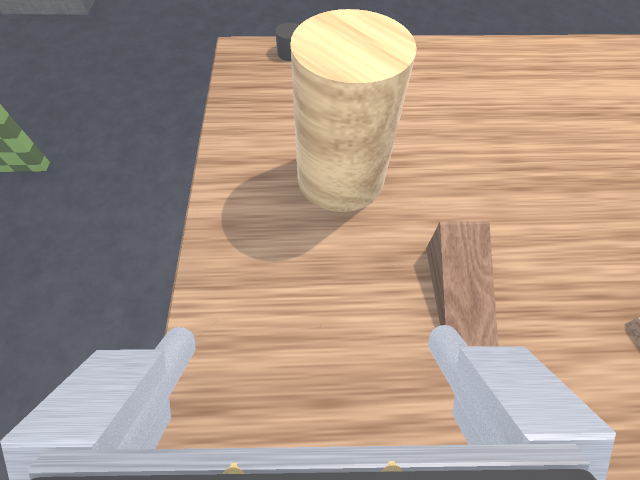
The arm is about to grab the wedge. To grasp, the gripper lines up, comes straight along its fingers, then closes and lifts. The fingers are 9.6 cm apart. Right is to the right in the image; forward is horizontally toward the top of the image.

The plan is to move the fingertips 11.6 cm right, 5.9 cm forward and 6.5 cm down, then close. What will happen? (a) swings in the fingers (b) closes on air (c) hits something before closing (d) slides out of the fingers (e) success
e

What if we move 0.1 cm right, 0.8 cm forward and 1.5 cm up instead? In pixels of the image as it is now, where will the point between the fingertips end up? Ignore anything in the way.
(314, 310)

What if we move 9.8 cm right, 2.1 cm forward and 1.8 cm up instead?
(555, 277)
